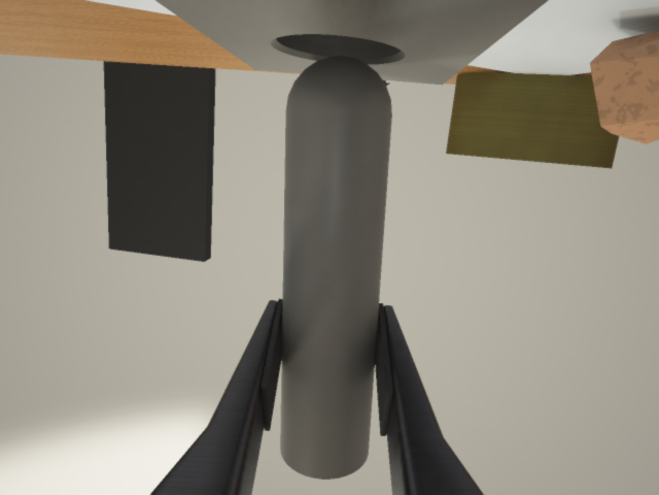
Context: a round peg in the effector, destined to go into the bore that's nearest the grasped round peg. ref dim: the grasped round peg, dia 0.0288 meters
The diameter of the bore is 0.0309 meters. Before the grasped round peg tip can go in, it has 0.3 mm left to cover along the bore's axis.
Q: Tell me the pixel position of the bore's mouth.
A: x=337, y=51

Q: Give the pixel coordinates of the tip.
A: x=341, y=57

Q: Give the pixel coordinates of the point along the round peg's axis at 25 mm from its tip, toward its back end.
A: x=337, y=154

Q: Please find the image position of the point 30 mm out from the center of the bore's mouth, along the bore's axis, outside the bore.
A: x=327, y=172

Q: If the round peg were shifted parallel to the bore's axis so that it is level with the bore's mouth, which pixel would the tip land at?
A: x=341, y=56

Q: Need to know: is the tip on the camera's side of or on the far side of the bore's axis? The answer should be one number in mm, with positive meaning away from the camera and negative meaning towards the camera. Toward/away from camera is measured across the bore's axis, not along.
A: 6.5

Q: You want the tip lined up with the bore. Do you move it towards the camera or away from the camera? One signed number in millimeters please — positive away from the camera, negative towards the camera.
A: -6.5
